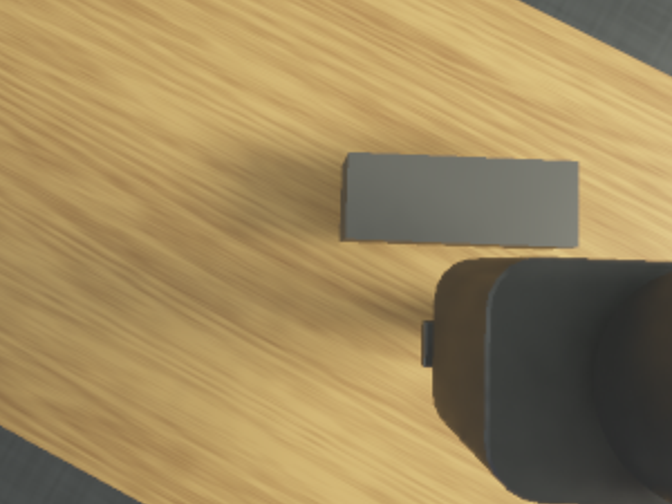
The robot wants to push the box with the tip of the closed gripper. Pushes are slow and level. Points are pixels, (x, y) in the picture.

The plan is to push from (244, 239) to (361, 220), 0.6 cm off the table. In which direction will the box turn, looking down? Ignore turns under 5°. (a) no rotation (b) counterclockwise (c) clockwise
a
